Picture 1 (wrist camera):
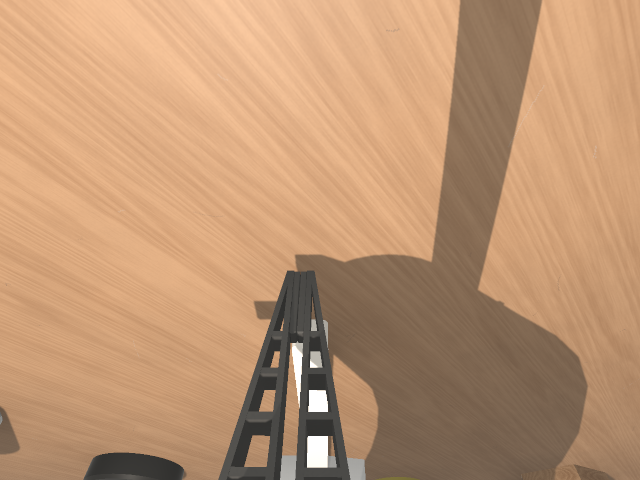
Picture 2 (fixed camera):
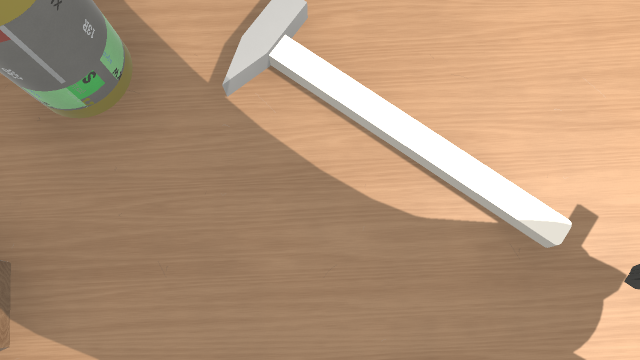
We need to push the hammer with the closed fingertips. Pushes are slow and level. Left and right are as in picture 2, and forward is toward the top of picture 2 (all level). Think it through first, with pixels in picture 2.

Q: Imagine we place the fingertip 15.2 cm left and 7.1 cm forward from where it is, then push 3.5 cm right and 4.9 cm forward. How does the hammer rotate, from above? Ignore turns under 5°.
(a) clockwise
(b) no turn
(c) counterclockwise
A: Center of mass: (289, 52)
Path: (376, 163) to (428, 90)
Looking along the push, its line passes 9.0 cm right of the center of mass.
Pushing on the right turns it counterclockwise.
Answer: c
